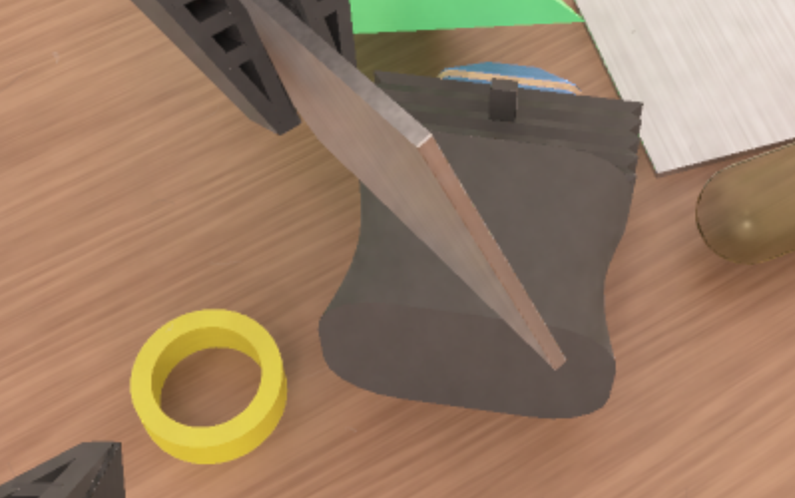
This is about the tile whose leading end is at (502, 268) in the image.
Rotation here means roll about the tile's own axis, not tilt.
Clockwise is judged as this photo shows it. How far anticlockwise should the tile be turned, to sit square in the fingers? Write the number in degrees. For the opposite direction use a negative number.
-13
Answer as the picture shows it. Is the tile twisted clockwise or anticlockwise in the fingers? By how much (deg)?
anticlockwise, 13 degrees
